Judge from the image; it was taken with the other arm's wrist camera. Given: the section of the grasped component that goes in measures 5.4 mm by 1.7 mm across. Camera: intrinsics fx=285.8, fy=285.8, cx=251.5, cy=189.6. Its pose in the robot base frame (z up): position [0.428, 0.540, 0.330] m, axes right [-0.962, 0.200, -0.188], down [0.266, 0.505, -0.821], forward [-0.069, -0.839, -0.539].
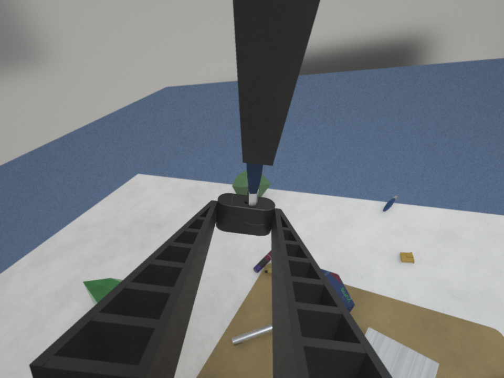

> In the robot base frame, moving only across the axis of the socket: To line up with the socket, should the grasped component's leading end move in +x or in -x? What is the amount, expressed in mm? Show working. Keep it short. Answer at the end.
Move right ≈ -1.5 mm, along [-0.92, 0.27, -0.29]
Move away from the camera ≈ 2.8 mm, along [-0.24, -0.96, -0.13]
x: -1.5 × -0.92 + 2.8 × -0.24 = 0.7 mm
Answer: 0.7 mm +x
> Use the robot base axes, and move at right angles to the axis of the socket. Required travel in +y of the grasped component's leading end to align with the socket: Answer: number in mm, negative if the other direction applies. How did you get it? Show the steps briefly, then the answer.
Move right ≈ -1.5 mm, along [-0.92, 0.27, -0.29]
Move away from the camera ≈ 2.8 mm, along [-0.24, -0.96, -0.13]
y: -1.5 × 0.27 + 2.8 × -0.96 = -3.1 mm
Answer: -3.1
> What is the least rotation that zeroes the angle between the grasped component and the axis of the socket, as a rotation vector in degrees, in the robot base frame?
[13, -7, 4]
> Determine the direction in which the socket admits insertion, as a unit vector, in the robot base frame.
[0.32, 0.04, -0.95]
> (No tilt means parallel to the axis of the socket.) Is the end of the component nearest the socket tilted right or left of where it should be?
right
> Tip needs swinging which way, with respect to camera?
Toward the camera.
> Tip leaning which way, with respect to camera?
Away from the camera.
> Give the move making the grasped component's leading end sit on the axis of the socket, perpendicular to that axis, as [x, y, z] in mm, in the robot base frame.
[0.7, -3.1, 0.1]
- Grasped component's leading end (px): (252, 205)
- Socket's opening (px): (249, 203)
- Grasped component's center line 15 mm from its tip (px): (253, 182)
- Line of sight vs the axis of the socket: 60°
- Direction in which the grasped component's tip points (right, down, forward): [-0.04, 0.75, 0.66]
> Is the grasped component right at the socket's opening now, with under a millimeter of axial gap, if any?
Yes
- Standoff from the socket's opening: 0.4 mm
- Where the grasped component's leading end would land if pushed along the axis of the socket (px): (252, 206)
